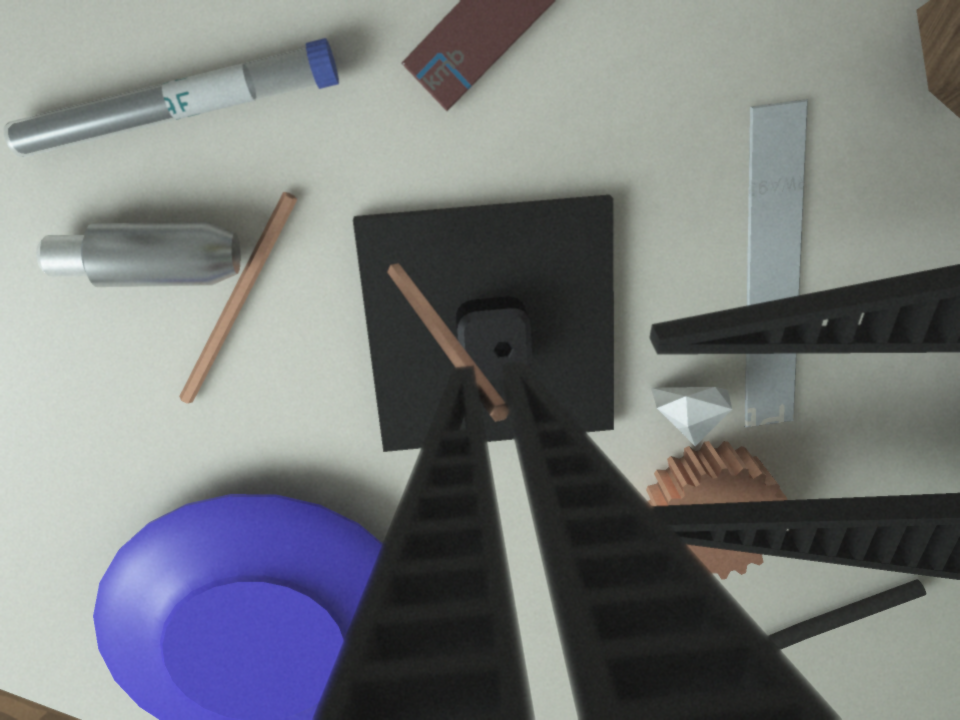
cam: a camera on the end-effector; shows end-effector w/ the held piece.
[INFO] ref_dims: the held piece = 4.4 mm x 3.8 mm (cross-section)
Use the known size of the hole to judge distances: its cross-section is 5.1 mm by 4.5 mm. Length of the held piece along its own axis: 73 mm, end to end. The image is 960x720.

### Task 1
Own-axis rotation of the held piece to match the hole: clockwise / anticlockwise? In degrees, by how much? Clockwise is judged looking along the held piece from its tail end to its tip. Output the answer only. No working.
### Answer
1.0° anticlockwise

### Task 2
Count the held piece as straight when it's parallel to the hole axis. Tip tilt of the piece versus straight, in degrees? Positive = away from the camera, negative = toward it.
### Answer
-9.4°

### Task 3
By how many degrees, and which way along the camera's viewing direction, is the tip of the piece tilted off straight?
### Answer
9.4° toward the camera

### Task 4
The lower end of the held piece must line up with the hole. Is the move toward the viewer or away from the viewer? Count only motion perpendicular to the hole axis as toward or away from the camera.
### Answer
away

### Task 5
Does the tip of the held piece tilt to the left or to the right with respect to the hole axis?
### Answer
left

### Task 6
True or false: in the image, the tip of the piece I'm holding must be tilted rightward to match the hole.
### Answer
True

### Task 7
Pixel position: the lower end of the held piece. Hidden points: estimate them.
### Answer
(394, 270)

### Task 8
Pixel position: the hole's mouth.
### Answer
(503, 350)

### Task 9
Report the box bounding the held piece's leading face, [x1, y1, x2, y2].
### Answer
[387, 263, 402, 277]

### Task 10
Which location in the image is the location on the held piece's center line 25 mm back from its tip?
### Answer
(424, 310)

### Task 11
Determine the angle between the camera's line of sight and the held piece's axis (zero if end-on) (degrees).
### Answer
29.0

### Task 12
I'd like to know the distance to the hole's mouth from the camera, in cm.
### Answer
23.5 cm

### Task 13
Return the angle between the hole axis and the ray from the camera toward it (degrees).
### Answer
23.5

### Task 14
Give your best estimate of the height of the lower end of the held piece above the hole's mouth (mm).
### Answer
2

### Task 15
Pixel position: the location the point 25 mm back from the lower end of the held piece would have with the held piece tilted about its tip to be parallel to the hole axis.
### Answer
(392, 300)

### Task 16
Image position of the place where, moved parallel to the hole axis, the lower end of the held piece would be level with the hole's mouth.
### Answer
(395, 268)
